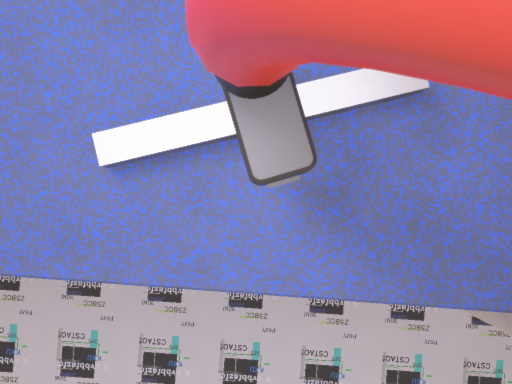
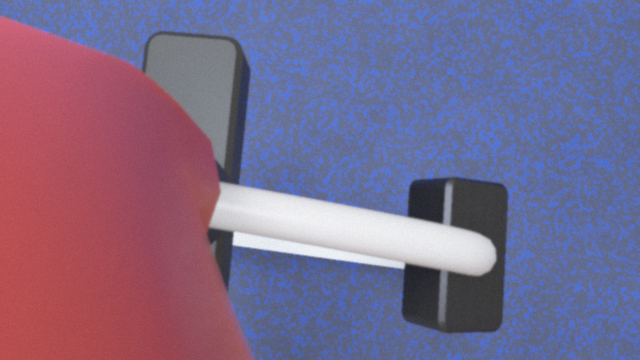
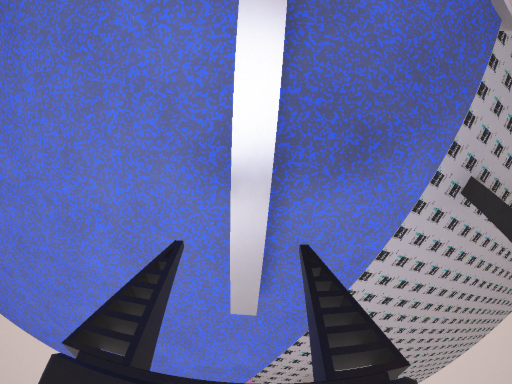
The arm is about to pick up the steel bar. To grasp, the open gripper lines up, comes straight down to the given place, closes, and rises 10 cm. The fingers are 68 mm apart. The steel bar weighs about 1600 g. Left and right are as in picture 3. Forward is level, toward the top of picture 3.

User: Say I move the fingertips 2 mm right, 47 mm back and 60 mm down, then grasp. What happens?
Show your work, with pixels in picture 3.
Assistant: Open fingertips: [211, 240] and [288, 242]
Their height above the table: 7 mm
Way in: clear.
The fingers overlap it by 21 mm from their tips.
Width at the pads: 26 mm
Once gripped, the pads press on it head-on.
Weight: about 1600 g
Center of mass: [250, 193], 52 mm horizontally from the middle of where it's gripped
That's more twist than the pads can resist.
Answer: It swings in the fingers, since they grip too far from its center of mass.

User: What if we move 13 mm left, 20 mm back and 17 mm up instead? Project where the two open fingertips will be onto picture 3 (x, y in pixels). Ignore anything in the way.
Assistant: [162, 285] and [275, 293]

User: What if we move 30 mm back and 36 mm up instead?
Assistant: [179, 322] and [299, 327]

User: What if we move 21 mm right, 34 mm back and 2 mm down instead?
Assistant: [223, 281] and [323, 282]

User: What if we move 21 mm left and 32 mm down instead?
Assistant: [167, 212] and [263, 216]

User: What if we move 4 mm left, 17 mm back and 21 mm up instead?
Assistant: [174, 288] and [293, 294]

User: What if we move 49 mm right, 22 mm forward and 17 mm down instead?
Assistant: [266, 197] and [374, 199]

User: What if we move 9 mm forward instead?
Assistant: [180, 231] and [300, 235]
